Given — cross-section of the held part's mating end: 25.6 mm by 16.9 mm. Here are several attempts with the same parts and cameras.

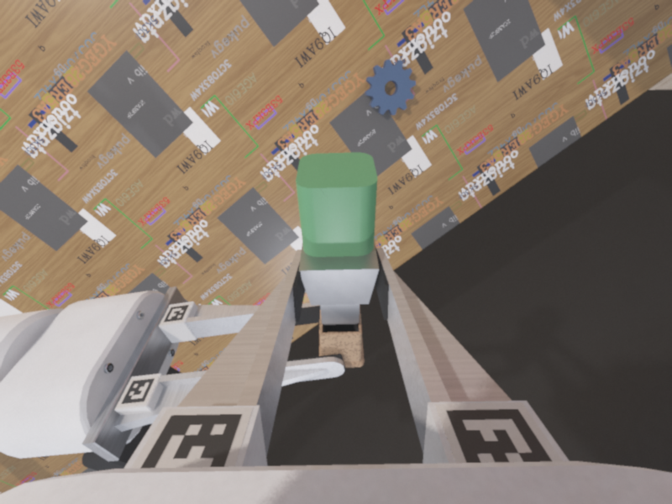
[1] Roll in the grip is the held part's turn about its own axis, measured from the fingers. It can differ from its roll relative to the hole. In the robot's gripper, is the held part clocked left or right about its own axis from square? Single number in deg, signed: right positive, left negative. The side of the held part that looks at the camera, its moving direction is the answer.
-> 0
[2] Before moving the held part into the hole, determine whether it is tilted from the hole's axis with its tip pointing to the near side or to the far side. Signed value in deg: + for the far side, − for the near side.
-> 0
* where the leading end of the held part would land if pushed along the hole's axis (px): (340, 310)
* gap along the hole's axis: 3.8 mm

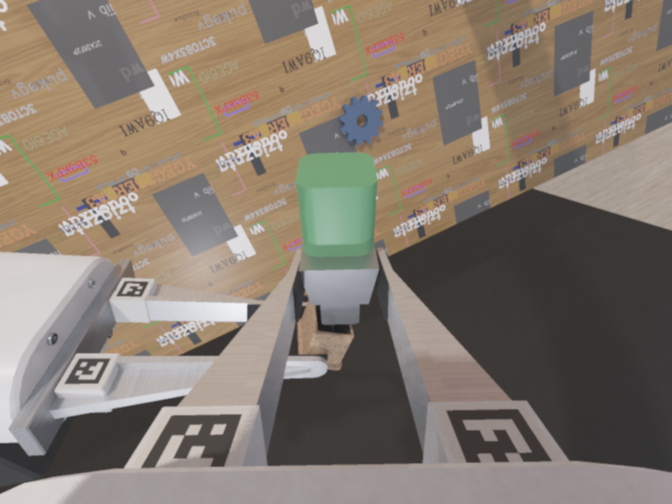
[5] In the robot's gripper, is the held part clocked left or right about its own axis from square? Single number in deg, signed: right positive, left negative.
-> 0
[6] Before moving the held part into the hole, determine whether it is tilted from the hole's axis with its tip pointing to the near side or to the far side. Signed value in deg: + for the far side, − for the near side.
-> 10
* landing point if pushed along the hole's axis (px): (334, 318)
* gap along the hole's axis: 9.3 mm

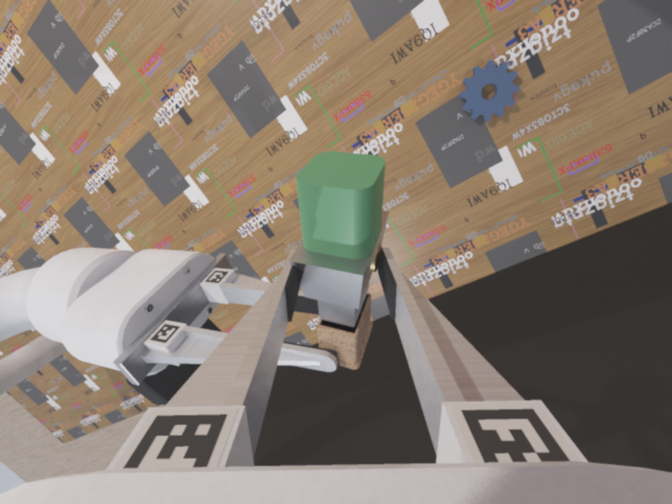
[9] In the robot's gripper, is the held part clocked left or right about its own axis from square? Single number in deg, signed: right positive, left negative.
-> -19
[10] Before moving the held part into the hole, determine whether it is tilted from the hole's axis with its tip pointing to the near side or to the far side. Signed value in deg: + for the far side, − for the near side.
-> 0
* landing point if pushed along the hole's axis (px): (345, 308)
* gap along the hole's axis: 2.3 mm

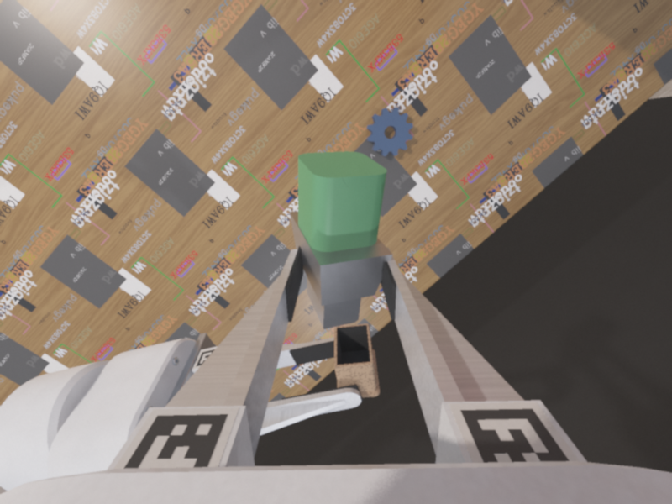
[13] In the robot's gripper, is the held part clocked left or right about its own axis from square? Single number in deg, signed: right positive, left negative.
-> 20
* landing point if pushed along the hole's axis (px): (339, 351)
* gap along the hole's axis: 29.7 mm
